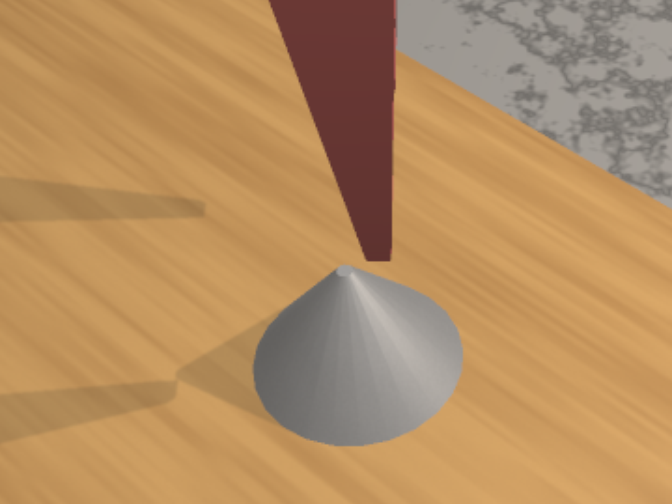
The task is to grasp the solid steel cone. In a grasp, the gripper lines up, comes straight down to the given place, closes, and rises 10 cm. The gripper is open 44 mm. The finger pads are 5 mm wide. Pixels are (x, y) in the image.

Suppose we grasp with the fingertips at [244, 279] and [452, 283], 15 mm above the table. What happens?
It slips out as the fingers close.
